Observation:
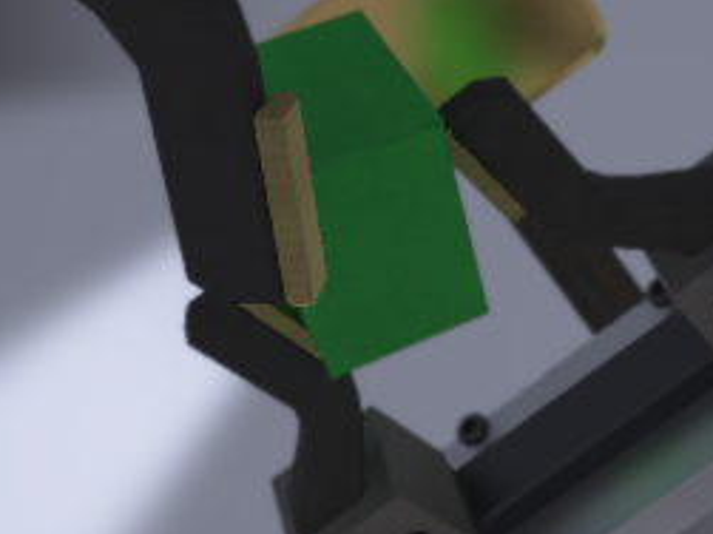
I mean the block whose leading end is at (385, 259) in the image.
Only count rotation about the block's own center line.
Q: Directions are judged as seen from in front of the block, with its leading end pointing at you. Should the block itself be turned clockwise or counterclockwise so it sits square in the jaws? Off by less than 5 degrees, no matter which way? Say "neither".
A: Counterclockwise
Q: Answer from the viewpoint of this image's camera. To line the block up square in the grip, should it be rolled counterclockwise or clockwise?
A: Counterclockwise
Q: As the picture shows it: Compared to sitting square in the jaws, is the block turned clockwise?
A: Yes
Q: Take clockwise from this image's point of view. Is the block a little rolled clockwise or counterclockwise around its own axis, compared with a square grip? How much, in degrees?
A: 25 degrees clockwise
